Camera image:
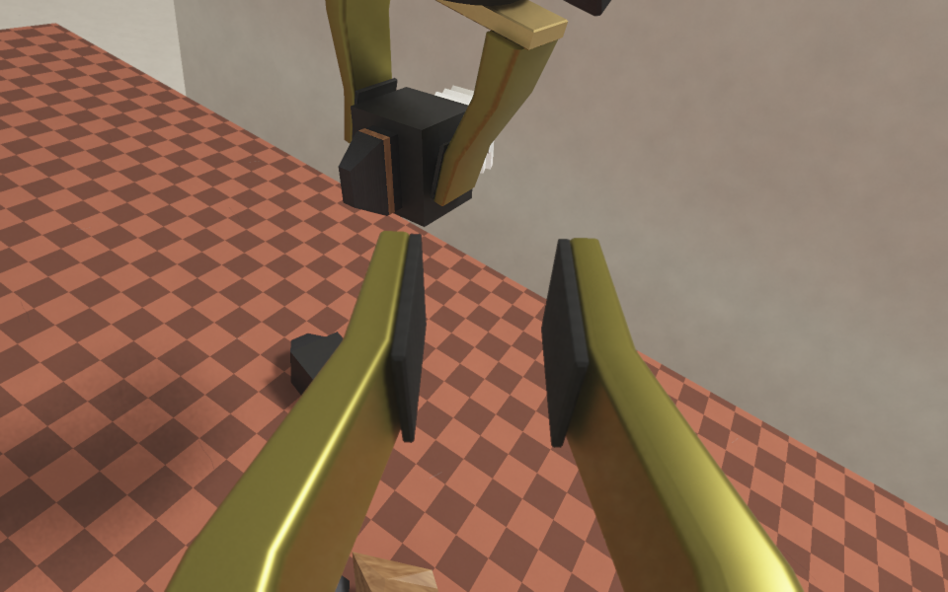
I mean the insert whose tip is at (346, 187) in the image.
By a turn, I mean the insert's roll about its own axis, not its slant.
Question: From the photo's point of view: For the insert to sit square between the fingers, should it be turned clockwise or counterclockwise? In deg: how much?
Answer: clockwise, 13.6°
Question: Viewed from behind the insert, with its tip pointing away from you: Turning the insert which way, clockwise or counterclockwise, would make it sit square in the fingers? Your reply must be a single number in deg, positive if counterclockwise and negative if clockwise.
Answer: 13.6
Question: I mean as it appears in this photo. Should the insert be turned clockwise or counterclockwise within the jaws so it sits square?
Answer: clockwise
